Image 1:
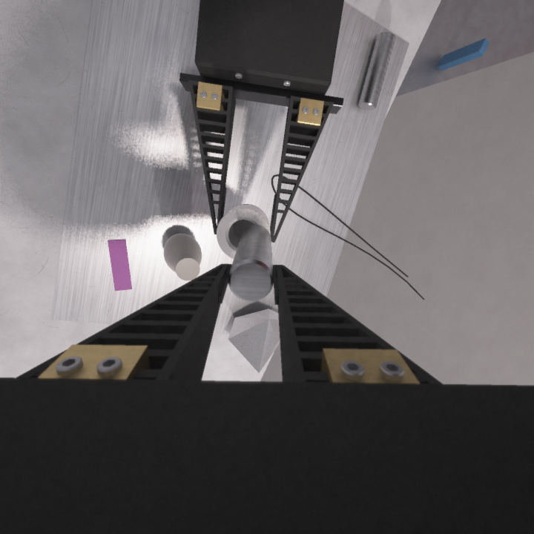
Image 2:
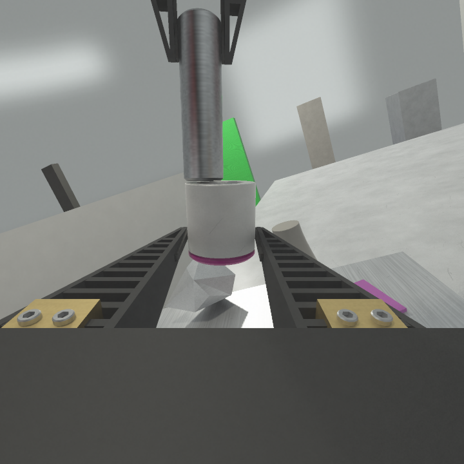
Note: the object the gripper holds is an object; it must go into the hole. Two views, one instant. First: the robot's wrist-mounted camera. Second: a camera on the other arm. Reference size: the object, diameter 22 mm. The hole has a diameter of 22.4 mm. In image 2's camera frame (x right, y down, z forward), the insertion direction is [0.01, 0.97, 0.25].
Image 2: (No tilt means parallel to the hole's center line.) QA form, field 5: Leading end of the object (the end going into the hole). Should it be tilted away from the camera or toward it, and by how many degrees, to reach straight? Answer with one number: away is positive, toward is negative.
4°
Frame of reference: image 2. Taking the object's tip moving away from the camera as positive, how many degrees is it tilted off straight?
-4°
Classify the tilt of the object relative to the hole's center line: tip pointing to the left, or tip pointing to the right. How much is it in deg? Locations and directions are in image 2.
0°
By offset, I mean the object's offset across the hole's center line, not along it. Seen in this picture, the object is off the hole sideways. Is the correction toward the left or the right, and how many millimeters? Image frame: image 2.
Toward the right, 9.3 mm
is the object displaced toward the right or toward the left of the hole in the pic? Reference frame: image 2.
toward the left
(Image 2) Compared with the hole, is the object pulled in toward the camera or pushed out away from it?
Pushed out
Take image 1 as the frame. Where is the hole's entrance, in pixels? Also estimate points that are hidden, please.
[243, 235]
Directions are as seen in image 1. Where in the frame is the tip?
[256, 239]
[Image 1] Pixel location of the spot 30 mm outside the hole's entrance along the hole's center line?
[240, 243]
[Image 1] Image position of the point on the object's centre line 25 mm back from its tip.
[254, 249]
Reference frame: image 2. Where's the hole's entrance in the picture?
[220, 182]
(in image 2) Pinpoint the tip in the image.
[203, 180]
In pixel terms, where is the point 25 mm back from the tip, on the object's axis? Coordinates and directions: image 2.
[202, 134]
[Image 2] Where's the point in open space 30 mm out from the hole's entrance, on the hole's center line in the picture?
[219, 124]
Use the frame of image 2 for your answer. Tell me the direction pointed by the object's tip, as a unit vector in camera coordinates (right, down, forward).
[0.01, 0.98, 0.19]
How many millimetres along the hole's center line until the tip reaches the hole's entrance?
0.8 mm
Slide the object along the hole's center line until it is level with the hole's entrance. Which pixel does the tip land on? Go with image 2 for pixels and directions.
[203, 182]
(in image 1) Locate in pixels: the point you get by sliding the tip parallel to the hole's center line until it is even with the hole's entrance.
[256, 239]
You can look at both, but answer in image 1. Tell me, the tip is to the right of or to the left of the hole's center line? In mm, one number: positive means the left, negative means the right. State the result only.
-9.1
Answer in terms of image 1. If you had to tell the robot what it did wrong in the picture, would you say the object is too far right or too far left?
I'd say it's too far right.
